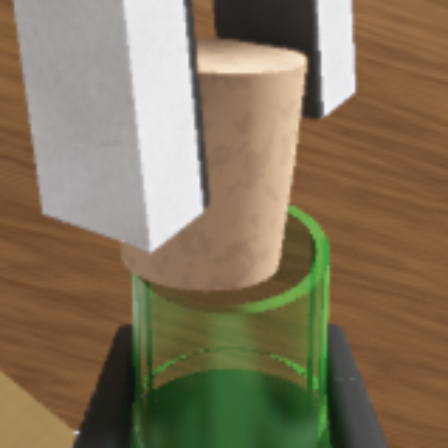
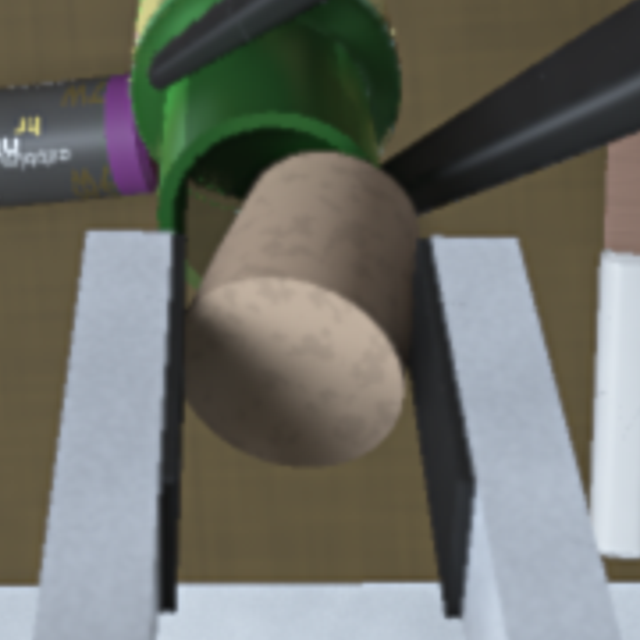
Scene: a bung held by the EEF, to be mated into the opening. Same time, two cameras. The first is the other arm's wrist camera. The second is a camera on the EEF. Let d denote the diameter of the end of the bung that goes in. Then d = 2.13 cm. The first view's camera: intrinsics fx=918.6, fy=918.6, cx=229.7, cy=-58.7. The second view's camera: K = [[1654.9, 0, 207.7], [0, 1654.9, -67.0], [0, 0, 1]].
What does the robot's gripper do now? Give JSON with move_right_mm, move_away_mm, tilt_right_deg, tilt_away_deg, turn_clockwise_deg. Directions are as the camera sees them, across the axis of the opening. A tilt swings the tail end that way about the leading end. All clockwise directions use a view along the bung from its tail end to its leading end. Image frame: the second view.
{"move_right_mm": -6.5, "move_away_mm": -0.6, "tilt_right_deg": 14, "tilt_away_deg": -4, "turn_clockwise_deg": 0}
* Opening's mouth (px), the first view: (230, 246)
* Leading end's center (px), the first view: (200, 256)
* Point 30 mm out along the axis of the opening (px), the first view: (230, 30)
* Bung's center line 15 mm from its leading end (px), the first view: (207, 135)
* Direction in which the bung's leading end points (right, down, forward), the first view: [-0.06, 1.00, 0.06]
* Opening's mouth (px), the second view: (271, 216)
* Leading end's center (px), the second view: (332, 228)
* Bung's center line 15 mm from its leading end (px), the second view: (306, 311)
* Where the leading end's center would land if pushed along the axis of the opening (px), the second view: (330, 216)
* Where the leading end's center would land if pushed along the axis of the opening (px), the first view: (200, 273)

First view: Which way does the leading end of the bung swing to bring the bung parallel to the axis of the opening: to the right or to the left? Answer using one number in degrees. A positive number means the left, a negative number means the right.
-3.8
